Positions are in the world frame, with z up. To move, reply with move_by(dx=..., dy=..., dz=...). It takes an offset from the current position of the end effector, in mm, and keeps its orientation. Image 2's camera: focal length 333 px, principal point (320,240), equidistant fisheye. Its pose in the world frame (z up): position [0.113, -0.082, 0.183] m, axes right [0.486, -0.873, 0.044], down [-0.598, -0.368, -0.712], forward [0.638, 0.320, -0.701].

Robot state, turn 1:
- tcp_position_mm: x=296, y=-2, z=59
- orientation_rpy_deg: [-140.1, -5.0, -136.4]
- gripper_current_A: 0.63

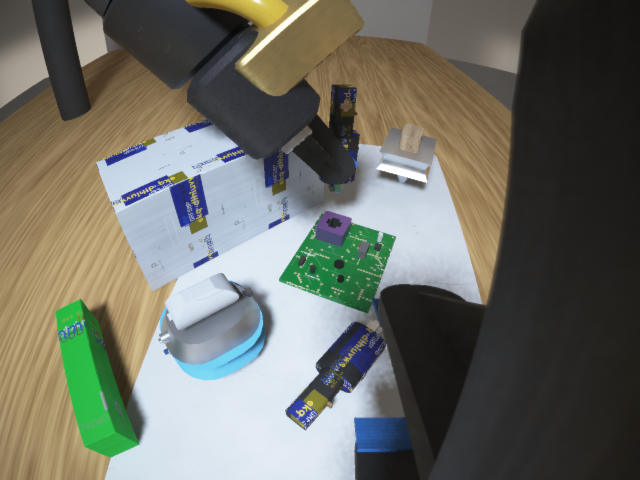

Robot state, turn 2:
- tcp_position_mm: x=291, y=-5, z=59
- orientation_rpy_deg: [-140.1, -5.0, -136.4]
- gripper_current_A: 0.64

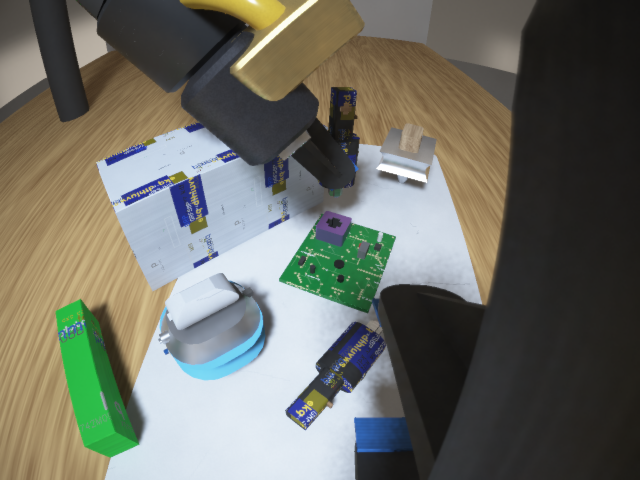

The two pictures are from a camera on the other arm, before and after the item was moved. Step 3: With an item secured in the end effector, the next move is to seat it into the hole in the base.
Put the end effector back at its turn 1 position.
move_by(dx=5, dy=3, dz=0)
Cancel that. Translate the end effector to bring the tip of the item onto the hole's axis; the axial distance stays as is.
move_by(dx=0, dy=-2, dz=0)
